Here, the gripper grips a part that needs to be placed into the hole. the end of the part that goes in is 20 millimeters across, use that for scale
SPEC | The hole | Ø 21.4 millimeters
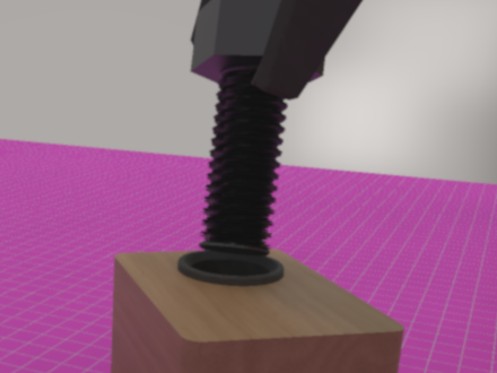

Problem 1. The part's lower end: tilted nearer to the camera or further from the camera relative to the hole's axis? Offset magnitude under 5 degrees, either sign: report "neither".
nearer
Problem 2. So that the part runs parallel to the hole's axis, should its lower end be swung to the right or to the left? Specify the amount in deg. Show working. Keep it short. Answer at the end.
Lower end at (233, 251)
50 mm back along its center line: (255, 70)
If it were straight, that would be at (248, 61)
The difference has a component of 8.4 px to the right
At about 3.86 px/mm, that's 8.4 / 3.86 = 2.2 mm
Its top leans asin(2.2 / 50) = 3° that way, so its lower end points to the left
So: right, 3 degrees
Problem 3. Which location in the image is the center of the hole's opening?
(230, 262)
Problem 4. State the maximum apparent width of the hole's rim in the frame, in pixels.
79 px
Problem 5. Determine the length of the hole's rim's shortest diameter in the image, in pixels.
21 px
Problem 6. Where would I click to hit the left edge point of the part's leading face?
(200, 247)
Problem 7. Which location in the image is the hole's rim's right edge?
(270, 265)
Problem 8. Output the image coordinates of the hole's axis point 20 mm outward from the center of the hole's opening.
(236, 190)
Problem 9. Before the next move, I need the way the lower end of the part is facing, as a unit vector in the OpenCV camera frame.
[-0.12, 0.99, -0.02]
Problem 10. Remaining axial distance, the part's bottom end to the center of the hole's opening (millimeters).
3.1 mm
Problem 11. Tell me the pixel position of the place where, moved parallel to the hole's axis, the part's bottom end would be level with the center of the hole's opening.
(232, 262)
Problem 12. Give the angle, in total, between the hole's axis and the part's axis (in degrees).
19 degrees
